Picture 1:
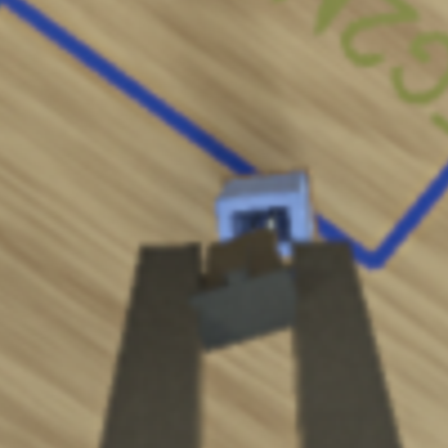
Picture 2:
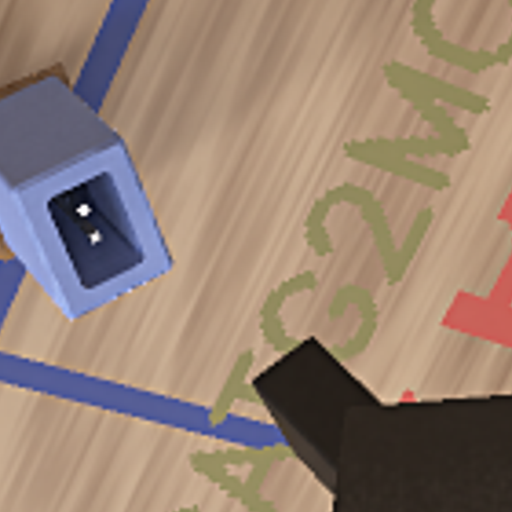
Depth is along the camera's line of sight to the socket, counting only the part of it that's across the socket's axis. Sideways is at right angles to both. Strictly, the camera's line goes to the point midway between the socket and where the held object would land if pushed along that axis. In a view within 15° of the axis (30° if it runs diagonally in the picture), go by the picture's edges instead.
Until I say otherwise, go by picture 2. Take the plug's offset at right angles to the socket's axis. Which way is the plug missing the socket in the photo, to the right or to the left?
It's missing it to the right.

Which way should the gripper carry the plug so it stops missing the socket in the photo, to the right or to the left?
It should carry it to the left.

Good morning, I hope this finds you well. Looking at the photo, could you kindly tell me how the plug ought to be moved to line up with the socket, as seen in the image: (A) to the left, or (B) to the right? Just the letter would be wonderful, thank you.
A

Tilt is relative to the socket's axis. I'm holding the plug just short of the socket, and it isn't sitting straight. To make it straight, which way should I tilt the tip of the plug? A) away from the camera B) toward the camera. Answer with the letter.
A

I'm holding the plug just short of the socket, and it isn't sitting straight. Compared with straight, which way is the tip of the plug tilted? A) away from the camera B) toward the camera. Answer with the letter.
B

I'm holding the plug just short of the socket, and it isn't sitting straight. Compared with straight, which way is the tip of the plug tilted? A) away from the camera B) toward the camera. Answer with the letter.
B

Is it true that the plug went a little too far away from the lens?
Yes

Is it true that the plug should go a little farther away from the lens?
No

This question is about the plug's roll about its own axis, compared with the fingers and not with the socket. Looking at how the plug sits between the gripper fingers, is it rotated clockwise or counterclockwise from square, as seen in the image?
Counterclockwise

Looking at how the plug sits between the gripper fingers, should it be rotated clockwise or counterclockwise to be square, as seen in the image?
Clockwise

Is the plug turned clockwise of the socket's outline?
No.

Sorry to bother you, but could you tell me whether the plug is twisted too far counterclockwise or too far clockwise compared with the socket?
Counterclockwise

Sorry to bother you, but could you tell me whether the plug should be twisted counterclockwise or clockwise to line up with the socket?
Clockwise
